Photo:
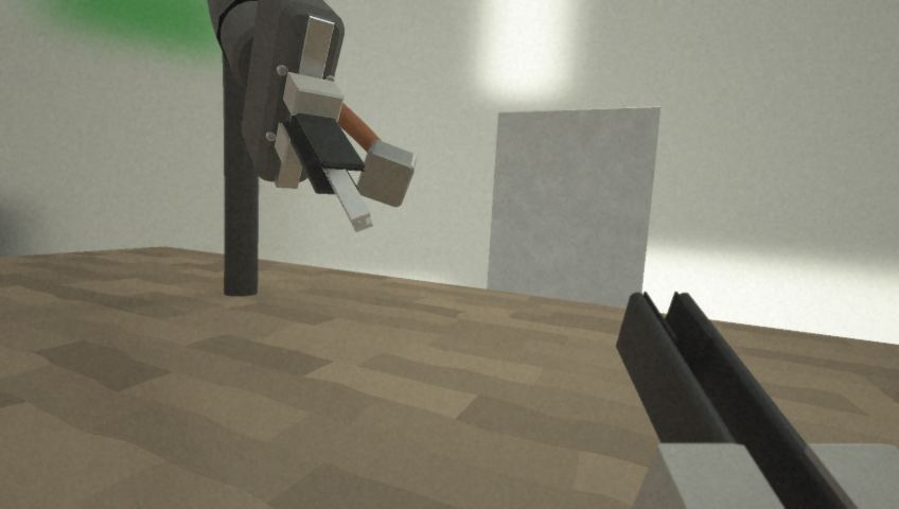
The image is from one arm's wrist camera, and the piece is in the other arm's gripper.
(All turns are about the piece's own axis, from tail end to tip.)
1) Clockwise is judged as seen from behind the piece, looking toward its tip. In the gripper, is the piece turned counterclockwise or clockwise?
clockwise
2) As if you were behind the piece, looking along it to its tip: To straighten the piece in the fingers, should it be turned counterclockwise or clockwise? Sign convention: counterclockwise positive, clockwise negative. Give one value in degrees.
27
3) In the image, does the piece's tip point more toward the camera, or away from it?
toward
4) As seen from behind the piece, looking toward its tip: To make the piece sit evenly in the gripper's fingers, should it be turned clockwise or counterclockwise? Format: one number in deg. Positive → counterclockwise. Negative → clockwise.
27
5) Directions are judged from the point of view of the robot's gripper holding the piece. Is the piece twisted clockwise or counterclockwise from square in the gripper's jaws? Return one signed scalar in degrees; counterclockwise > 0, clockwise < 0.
-27
